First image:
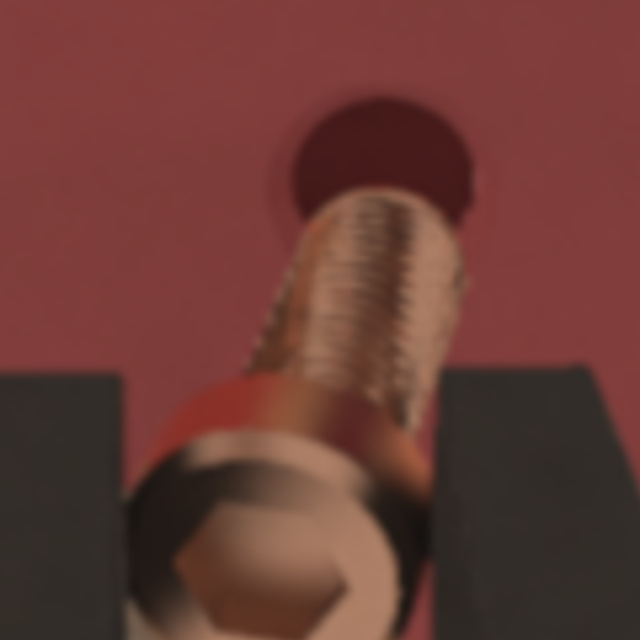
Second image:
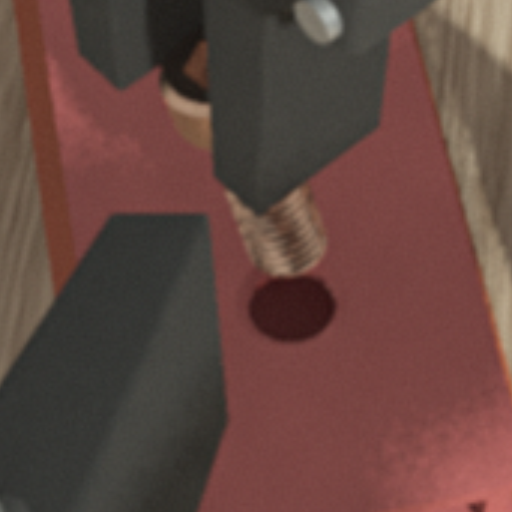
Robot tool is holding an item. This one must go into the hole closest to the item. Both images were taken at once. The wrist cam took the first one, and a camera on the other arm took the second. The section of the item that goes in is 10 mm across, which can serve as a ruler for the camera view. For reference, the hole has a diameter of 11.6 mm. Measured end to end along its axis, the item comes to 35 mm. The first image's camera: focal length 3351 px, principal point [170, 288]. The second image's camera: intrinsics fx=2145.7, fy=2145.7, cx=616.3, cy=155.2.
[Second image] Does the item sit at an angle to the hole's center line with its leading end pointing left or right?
Right
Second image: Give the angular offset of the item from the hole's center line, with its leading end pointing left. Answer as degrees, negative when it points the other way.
-10
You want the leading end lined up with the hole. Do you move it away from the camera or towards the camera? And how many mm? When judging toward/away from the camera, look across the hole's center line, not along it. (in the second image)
Towards, 0.3 mm
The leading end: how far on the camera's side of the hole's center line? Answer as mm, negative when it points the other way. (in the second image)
-0.3
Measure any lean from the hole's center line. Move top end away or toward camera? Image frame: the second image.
toward
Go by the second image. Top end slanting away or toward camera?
away
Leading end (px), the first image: [385, 261]
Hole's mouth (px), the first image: [383, 191]
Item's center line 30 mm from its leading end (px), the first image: [281, 526]
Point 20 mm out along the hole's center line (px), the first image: [389, 324]
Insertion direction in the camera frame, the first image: [0.04, -0.40, 0.92]
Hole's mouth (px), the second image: [291, 300]
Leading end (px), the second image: [289, 248]
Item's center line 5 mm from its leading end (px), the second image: [280, 224]
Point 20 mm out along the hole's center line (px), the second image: [285, 213]
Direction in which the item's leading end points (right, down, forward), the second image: [0.11, 0.65, 0.75]
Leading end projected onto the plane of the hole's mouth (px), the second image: [293, 298]
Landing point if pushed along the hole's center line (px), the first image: [382, 186]
